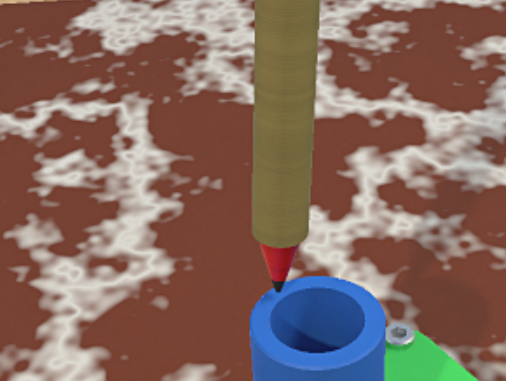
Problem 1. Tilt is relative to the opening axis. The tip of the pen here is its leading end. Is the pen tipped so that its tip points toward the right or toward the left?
Its tip points toward the left.
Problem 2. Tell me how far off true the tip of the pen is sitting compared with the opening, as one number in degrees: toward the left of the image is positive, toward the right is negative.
4°
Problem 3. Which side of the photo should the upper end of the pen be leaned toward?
The left.
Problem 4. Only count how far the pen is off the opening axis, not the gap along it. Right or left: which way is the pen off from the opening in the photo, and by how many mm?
Left, 6 mm
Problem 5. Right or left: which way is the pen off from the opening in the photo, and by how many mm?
Left, 6 mm
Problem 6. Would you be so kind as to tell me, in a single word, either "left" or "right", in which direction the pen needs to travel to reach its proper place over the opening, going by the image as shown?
right
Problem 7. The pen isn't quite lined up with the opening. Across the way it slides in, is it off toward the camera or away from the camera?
away
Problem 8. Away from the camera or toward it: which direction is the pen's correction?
Toward the camera.
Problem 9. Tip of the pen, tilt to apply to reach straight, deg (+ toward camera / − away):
-2°
